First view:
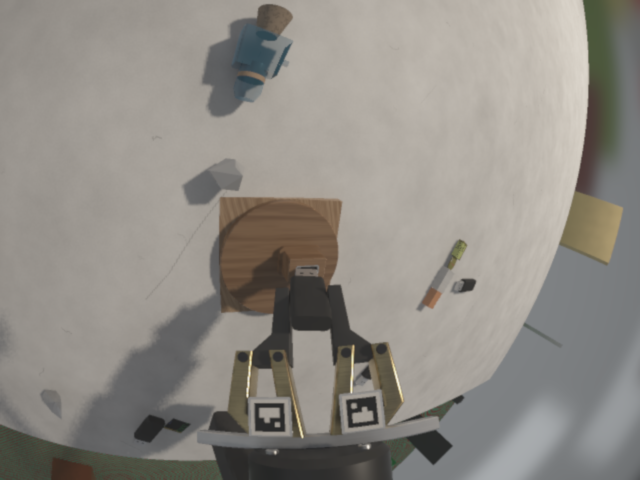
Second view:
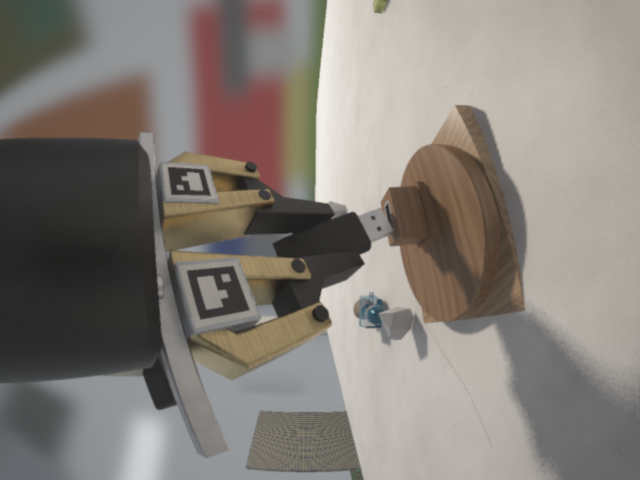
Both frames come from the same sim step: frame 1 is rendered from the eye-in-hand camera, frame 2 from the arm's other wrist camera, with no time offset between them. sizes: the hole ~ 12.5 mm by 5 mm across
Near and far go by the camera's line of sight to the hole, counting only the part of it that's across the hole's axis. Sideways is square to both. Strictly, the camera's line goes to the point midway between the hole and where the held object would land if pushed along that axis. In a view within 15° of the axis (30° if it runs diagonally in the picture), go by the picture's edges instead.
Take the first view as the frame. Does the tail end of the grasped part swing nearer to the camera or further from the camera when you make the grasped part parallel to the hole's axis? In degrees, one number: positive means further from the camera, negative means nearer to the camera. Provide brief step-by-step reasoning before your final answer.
Leading end at (305, 272)
30 mm back along its center line: (309, 300)
If it were straight, that would be at (327, 299)
The difference has a component of 8.6 px nearer to the camera
At about 1.63 px/mm, that's 8.6 / 1.63 = 5.3 mm
Its tail end leans asin(5.3 / 30) = 10° that way, so its leading end points further from the camera
Answer: +10
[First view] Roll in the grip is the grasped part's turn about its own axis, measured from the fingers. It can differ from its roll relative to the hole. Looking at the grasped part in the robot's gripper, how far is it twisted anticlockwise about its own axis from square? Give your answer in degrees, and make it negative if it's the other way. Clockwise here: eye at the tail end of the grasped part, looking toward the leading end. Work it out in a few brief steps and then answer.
Across its leading end, its midline runs from (295, 271) to (316, 272)
Square in the fingers, that would run from (295, 273) to (316, 271)
So it's rolled about 8° clockwise
Answer: -8
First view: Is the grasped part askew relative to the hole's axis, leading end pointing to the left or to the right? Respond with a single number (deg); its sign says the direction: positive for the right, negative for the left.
+13
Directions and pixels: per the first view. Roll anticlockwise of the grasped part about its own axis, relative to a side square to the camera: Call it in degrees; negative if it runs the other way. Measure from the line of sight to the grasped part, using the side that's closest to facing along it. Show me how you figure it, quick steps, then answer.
Across its leading end, its midline runs from (295, 271) to (316, 272)
Square to the camera, that would run from (295, 273) to (316, 271)
So it's rolled about 10° clockwise
Answer: -10
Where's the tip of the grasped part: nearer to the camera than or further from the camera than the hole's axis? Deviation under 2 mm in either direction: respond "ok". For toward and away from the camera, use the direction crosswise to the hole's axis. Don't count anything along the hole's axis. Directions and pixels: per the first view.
ok
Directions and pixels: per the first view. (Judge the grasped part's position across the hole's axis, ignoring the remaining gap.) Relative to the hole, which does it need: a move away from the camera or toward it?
away
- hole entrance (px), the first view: (307, 270)
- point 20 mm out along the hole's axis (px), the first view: (320, 287)
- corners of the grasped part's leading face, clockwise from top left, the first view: (295, 268), (316, 269), (316, 276), (295, 275)
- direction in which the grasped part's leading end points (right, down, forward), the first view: [-0.08, -0.32, 0.94]
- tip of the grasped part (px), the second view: (386, 220)
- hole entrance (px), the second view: (389, 217)
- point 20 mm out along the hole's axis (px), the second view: (344, 221)
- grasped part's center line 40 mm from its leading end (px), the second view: (298, 255)
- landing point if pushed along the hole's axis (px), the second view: (390, 220)
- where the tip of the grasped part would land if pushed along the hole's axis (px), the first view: (304, 271)
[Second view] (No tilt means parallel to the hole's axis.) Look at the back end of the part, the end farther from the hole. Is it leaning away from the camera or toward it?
Toward it
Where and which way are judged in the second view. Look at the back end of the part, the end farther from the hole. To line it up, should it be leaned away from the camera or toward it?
Away
